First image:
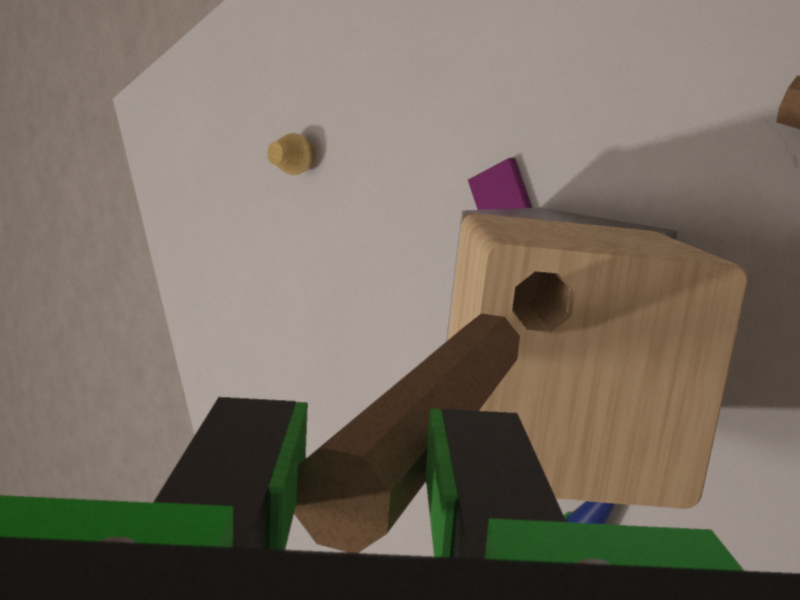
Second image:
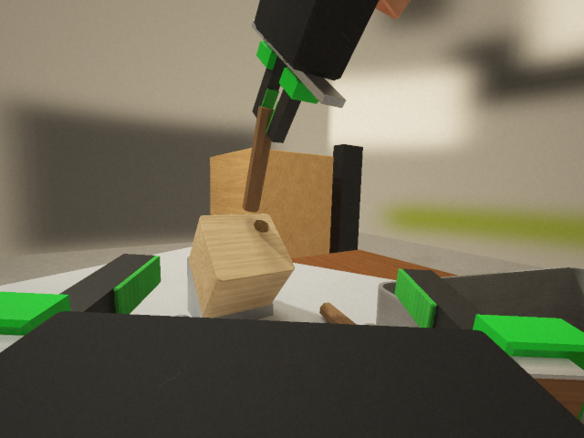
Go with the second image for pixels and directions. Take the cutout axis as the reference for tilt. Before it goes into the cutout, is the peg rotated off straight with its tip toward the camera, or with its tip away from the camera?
It's rotated with its tip toward the camera.
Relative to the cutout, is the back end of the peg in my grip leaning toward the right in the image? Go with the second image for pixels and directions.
No
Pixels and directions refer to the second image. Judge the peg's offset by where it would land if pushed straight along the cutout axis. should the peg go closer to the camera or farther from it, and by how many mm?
closer to the camera, 5.7 mm
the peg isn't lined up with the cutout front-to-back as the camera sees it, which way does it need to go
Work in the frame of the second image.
forward, toward the camera
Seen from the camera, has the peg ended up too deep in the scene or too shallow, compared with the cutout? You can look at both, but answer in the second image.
Too deep
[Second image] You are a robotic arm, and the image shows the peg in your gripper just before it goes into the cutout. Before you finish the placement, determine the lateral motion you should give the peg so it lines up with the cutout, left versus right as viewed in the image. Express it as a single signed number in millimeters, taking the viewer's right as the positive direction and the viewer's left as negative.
+16.2 mm
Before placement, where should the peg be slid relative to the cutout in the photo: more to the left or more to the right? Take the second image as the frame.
It should be slid more to the right.
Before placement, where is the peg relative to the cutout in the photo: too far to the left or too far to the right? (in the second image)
It's too far to the left.
